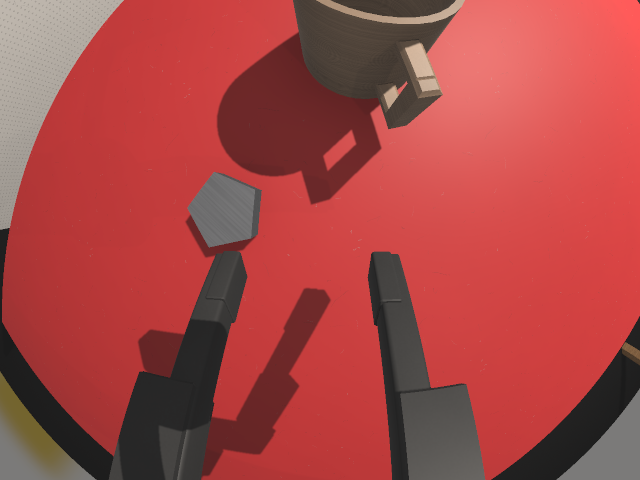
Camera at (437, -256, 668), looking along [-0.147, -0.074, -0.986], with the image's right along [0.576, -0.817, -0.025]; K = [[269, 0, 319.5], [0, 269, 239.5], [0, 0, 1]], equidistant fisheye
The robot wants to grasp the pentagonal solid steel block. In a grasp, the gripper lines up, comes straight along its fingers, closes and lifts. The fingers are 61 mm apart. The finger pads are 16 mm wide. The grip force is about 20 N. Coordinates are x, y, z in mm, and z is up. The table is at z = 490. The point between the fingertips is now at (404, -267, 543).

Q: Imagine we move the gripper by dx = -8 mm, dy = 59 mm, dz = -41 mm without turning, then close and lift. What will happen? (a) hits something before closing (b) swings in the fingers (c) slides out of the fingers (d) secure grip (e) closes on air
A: d

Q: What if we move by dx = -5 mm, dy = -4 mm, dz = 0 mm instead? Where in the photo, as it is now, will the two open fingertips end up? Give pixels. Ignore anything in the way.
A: (245, 276) and (369, 277)

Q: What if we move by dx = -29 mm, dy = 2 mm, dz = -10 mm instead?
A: (222, 298) and (331, 301)

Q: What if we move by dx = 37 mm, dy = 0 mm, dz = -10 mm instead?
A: (288, 201) and (408, 202)

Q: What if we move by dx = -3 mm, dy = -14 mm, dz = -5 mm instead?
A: (266, 282) and (385, 282)
